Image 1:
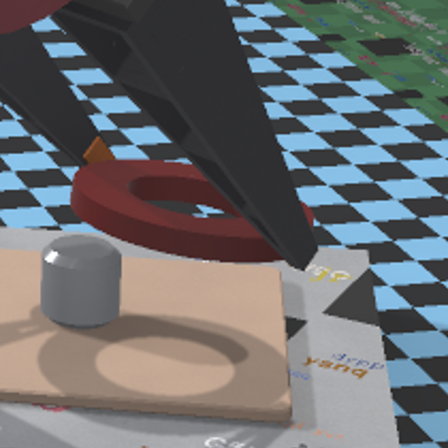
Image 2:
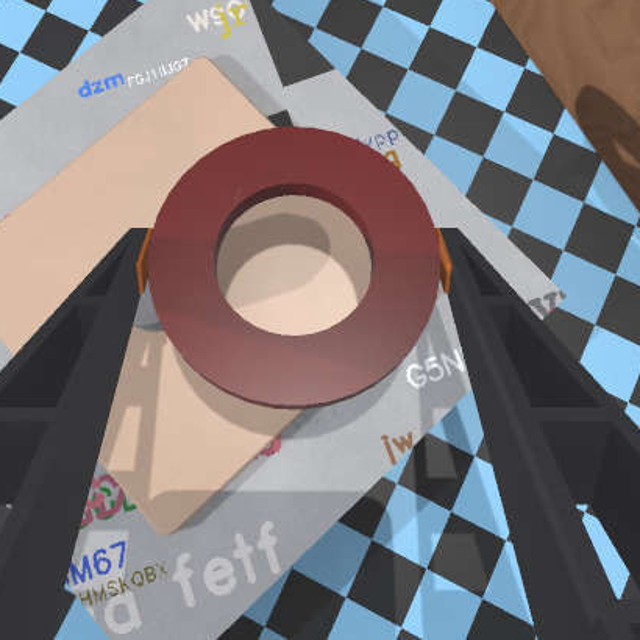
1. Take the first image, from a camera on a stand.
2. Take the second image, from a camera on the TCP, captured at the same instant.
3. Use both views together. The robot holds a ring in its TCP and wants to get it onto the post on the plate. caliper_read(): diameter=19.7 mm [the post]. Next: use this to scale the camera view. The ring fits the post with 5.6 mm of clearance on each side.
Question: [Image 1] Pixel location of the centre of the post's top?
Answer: [82, 246]

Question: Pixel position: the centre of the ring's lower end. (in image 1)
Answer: [188, 221]

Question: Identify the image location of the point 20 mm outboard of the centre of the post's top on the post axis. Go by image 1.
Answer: [84, 171]

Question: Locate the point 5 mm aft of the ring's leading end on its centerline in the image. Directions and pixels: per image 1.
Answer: [192, 201]

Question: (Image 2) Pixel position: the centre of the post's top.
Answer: [141, 280]

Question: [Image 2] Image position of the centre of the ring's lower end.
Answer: [294, 266]

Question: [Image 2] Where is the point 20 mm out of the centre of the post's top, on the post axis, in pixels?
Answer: [119, 264]

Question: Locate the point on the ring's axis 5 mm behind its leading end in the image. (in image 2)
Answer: [294, 258]

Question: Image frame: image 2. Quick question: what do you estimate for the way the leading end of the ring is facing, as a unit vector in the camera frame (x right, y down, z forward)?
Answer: [0.00, 0.36, 0.93]

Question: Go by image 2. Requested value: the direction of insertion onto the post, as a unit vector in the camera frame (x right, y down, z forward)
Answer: [0.03, 0.24, 0.97]

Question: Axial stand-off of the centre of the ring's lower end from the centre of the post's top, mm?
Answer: 17.9 mm

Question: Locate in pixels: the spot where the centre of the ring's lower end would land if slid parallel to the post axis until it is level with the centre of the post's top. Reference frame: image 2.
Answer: [296, 280]

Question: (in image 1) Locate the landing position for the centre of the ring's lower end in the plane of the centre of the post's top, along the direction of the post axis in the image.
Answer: [185, 291]

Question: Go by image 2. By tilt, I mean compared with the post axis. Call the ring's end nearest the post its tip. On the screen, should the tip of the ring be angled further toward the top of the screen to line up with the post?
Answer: Yes

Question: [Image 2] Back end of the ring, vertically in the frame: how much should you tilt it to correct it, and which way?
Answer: 7.6°, down
